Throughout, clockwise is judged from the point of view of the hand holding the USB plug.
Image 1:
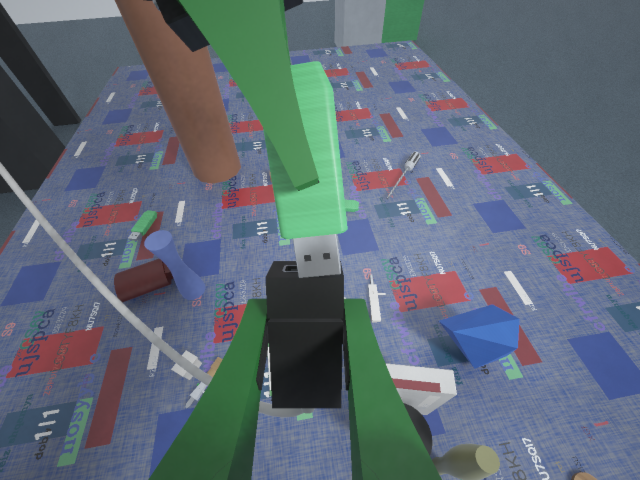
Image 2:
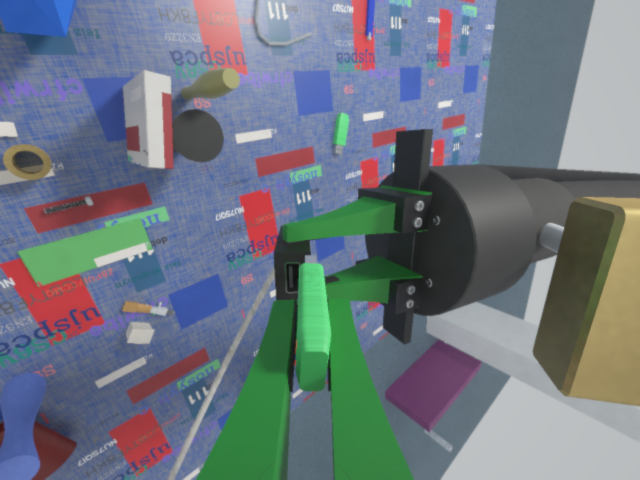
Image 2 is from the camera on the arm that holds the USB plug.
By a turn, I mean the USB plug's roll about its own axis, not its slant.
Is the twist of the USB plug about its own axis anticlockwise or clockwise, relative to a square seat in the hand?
clockwise
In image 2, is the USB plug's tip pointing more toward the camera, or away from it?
away
